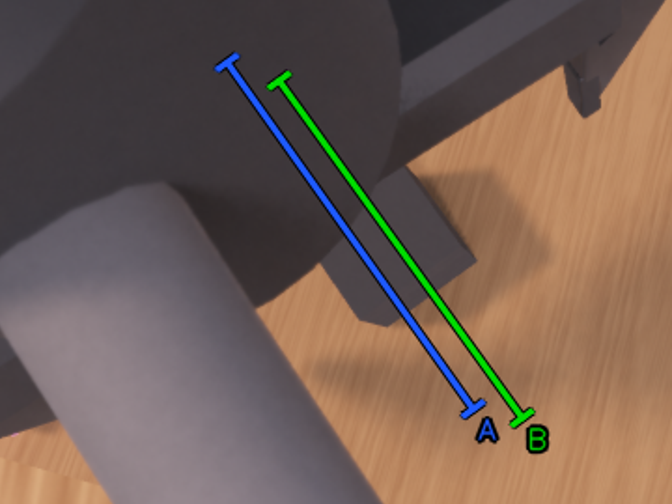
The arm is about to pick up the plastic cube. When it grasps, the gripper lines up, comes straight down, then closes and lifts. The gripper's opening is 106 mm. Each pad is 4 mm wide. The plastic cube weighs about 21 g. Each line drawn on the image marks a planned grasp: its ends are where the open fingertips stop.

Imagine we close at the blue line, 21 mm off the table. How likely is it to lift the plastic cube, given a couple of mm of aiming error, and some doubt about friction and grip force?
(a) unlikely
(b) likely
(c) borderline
b
